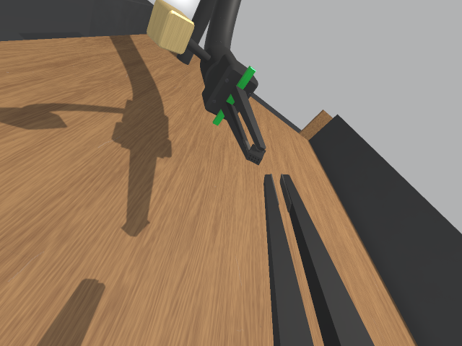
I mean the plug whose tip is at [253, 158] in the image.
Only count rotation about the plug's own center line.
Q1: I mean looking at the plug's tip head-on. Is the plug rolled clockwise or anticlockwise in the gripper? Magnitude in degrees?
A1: 13° anticlockwise

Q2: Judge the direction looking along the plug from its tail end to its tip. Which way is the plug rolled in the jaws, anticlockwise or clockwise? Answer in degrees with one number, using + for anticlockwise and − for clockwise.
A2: -13

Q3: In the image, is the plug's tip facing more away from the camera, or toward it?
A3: Toward

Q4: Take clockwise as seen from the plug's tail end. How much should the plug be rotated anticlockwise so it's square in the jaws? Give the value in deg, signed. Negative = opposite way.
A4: +13
